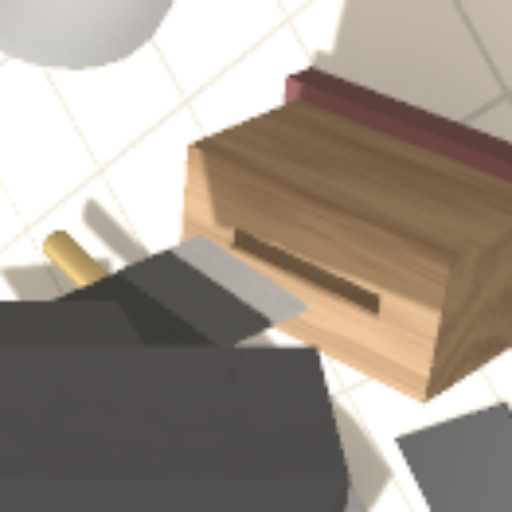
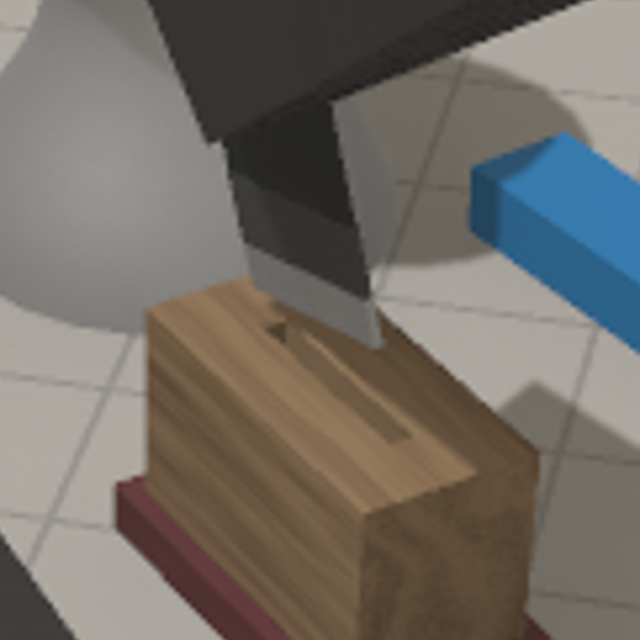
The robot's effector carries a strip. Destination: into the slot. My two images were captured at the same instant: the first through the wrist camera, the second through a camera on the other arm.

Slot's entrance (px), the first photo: (302, 270)
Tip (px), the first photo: (251, 271)
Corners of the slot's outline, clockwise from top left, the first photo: (232, 228), (378, 297), (375, 315), (231, 246)
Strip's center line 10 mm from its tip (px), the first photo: (165, 309)
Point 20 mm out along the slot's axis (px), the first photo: (159, 345)
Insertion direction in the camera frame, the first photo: [0.71, -0.38, 0.59]
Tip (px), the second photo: (316, 316)
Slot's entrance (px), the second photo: (337, 377)
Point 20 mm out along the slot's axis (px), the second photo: (348, 145)
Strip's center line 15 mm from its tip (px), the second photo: (277, 135)
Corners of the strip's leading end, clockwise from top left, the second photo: (253, 287), (260, 283), (383, 345), (375, 349)
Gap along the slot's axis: 4 mm
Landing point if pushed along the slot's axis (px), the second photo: (315, 357)
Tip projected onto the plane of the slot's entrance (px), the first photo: (276, 258)
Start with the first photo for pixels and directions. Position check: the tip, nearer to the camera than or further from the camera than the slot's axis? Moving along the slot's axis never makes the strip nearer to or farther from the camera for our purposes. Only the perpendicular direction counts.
Further
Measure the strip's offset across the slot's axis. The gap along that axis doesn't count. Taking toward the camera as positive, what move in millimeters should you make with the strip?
2 mm
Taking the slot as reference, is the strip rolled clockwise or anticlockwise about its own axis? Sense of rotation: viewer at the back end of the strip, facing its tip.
Anticlockwise
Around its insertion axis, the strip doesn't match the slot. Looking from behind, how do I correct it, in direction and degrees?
Clockwise by 3°
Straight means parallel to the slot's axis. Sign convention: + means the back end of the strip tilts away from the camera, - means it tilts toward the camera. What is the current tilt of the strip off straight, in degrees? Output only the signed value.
+14
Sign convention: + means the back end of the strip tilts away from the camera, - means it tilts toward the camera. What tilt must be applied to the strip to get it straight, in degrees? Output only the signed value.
-14
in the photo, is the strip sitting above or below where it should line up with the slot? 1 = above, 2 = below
1
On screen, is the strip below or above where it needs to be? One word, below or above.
above
